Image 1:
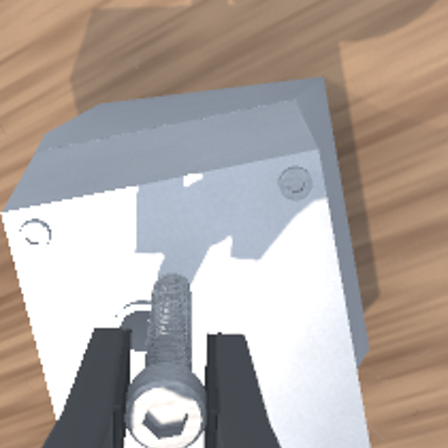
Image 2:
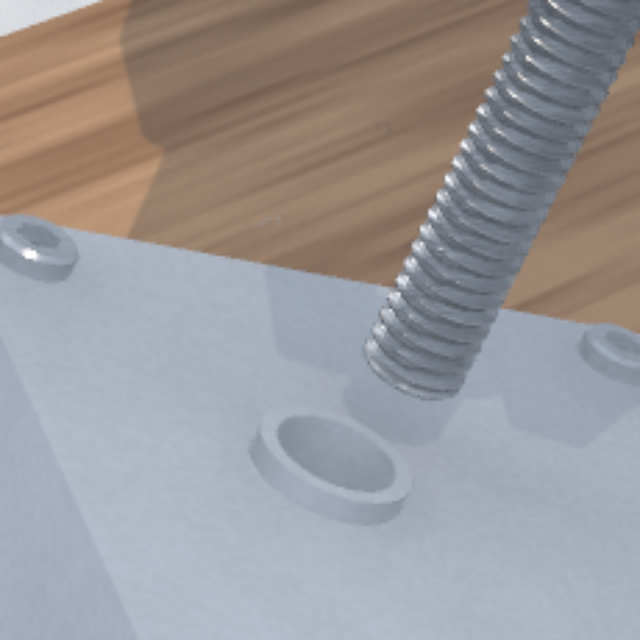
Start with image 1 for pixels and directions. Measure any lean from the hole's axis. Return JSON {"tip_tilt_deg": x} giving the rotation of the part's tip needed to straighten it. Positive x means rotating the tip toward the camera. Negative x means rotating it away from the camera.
{"tip_tilt_deg": -2}

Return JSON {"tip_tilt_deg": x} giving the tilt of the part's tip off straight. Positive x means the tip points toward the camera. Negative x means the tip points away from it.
{"tip_tilt_deg": 2}

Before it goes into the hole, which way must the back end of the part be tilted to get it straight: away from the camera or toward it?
The back end must be tilted 2° toward the camera.

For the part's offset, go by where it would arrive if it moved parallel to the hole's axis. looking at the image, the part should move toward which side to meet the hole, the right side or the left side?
the left side

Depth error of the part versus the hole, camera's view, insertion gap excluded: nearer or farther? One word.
nearer
